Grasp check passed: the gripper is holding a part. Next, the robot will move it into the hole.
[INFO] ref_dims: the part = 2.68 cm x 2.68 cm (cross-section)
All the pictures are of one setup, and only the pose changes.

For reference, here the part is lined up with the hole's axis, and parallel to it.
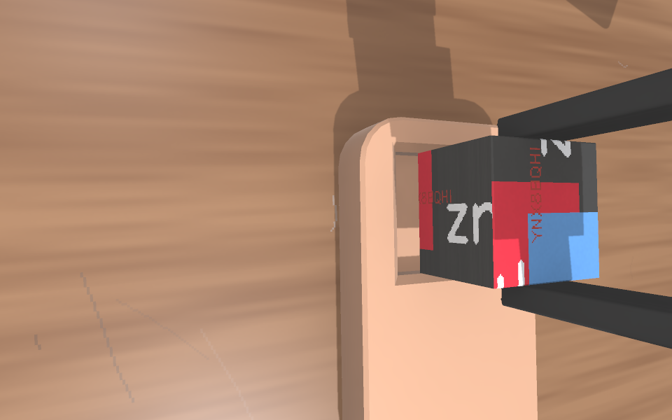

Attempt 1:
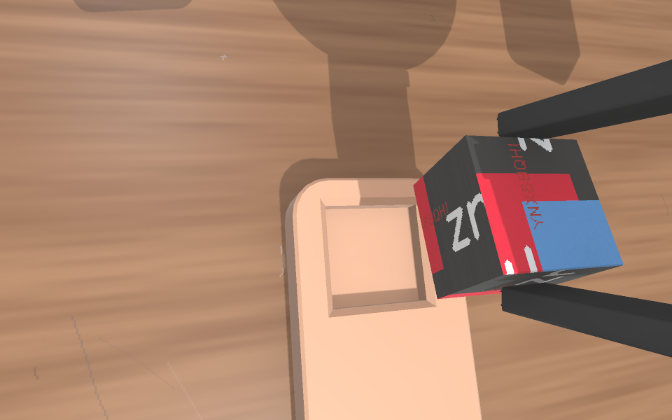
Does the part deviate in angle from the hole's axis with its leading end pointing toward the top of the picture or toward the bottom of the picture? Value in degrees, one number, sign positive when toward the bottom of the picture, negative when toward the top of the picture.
+10
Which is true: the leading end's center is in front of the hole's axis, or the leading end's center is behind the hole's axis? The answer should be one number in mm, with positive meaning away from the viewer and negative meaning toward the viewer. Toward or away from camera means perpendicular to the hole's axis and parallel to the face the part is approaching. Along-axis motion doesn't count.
+12
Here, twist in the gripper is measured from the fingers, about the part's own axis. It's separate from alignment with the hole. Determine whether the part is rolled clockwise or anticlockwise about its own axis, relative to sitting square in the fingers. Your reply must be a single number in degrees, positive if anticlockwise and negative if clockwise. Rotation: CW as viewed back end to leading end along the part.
0

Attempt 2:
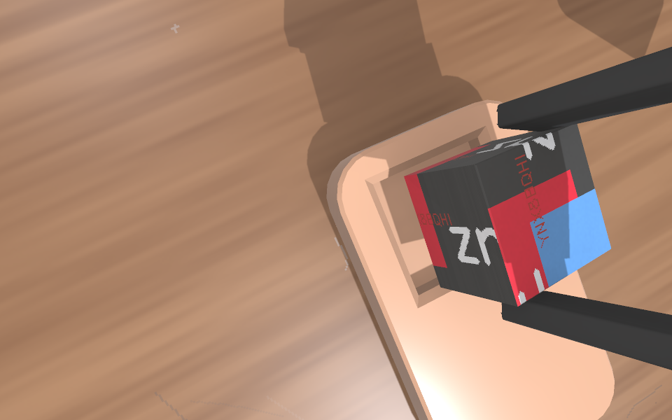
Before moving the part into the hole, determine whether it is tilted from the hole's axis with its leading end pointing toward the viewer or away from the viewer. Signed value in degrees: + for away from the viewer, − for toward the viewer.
-10
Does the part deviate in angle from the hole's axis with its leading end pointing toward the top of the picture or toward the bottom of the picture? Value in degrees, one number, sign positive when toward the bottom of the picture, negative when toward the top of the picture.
+5
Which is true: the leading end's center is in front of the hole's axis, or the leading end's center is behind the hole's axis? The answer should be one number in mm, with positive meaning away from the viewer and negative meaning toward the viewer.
+2
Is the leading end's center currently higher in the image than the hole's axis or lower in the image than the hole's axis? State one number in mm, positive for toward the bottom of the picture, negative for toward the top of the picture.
-1
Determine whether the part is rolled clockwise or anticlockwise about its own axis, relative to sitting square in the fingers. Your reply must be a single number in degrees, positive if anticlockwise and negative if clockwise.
+20

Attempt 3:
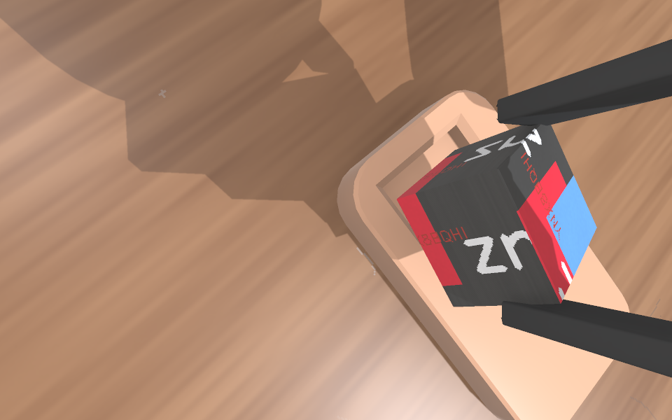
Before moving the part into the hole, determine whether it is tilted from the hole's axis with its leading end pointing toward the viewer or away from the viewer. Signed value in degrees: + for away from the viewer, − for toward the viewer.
-21
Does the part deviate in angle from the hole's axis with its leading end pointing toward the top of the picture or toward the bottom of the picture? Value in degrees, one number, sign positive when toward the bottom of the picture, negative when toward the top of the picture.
+3
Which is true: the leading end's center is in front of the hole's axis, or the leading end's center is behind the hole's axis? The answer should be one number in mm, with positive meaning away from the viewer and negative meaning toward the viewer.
-11
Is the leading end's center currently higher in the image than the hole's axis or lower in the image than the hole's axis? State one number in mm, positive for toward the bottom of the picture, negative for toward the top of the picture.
+6
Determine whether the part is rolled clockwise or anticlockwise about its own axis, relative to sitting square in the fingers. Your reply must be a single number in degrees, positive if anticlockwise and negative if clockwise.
+28

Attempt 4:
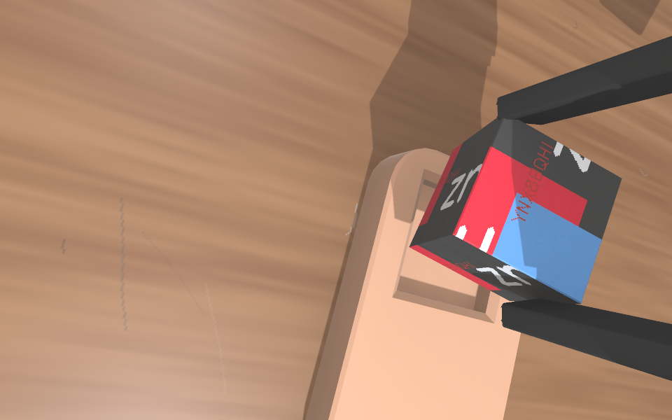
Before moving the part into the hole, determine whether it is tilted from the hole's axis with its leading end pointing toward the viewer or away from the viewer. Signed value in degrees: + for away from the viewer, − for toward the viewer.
+13
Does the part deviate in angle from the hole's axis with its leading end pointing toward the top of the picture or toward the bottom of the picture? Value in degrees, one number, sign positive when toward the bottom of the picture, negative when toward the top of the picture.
+9
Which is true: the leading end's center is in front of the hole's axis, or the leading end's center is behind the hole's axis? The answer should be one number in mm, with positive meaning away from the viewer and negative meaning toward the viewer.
-4
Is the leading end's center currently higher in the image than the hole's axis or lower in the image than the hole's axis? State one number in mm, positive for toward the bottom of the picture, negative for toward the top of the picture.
-7
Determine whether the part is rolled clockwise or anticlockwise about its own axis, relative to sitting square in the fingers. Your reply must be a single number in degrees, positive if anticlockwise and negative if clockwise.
-29

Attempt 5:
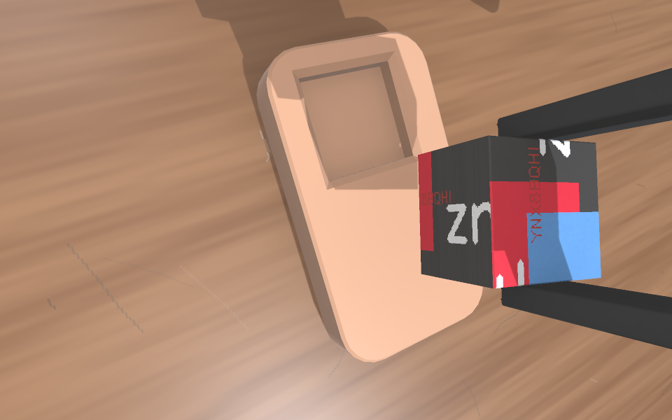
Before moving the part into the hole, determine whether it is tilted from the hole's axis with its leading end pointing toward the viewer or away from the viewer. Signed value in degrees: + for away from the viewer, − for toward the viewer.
+1
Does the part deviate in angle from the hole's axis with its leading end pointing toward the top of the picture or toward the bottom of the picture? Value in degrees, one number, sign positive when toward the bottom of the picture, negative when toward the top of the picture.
+1
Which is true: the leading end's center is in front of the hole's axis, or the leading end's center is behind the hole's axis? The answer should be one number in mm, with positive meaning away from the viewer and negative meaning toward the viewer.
+7
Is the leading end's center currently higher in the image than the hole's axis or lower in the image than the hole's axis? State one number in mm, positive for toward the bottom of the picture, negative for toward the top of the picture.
+30
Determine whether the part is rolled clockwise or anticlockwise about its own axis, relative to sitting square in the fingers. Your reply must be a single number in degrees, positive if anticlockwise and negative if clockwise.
0

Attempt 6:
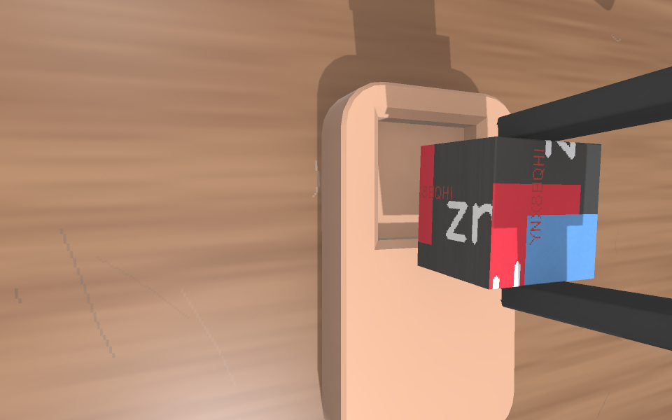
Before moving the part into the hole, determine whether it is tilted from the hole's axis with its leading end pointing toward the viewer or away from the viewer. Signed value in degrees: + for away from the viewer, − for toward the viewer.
0
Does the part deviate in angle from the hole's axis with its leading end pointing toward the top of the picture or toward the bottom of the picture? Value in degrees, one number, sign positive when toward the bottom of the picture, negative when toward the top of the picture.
-2
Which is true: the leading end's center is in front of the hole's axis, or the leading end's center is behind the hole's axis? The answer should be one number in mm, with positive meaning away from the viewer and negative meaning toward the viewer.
+4
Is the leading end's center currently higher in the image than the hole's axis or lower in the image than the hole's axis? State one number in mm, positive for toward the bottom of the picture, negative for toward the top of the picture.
+7
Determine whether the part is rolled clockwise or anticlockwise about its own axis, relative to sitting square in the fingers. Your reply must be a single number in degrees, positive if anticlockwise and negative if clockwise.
0
